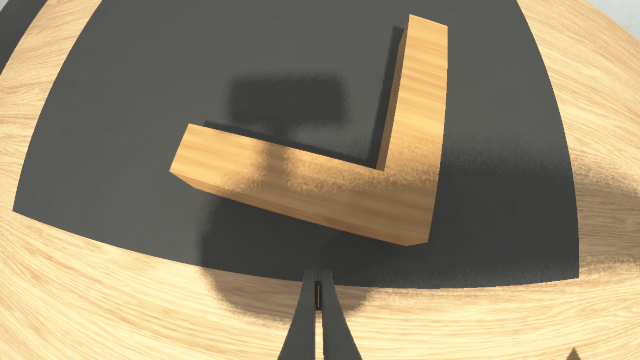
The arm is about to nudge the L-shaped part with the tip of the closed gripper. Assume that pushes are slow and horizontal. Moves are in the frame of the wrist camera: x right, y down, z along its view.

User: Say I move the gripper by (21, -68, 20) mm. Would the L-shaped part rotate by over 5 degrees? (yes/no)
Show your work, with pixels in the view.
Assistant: The push goes from (317, 282) to (354, 154).
In the view, it goes mostly up.
The center of mass is at (360, 141).
The push's line passes through the center of mass.
Pushing up, through the center of mass, slides it with almost no turn.
Answer: no

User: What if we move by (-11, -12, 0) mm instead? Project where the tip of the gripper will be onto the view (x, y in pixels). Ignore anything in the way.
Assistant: (297, 260)
